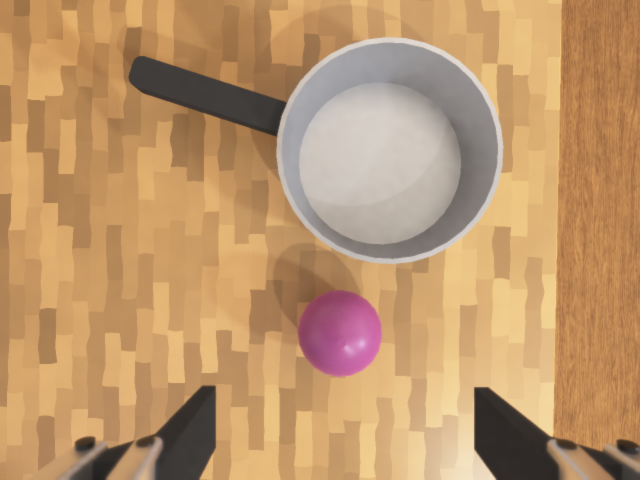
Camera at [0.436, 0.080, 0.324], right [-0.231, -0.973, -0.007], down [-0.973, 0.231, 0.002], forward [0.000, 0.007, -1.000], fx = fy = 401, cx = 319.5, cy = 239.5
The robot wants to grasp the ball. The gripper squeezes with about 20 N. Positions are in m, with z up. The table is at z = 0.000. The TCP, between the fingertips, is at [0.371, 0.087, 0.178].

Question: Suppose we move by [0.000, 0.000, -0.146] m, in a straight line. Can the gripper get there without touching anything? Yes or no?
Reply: Yes
